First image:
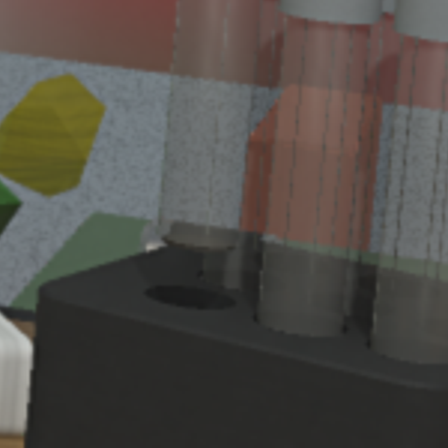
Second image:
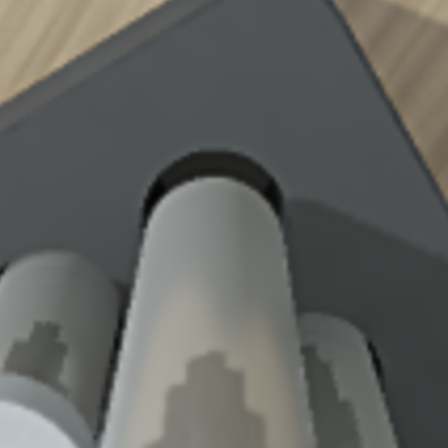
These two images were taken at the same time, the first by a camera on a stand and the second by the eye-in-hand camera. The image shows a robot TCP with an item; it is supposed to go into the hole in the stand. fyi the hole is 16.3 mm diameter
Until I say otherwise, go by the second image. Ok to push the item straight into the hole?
Yes. It's lined up and straight, so slide it straight in.
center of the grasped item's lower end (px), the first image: (197,242)
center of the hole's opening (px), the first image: (190,297)
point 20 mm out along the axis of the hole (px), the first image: (200,186)
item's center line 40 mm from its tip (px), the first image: (218,20)
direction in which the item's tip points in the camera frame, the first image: [-0.08, 0.99, 0.07]
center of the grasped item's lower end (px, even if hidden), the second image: (213,245)
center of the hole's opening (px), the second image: (214,224)
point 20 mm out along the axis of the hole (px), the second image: (214,261)
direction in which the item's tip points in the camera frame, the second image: [0.02, -0.34, 0.94]
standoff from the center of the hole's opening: 9.8 mm
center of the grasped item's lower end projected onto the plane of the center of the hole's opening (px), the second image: (214,228)
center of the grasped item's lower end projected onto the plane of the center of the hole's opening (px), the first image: (192,297)
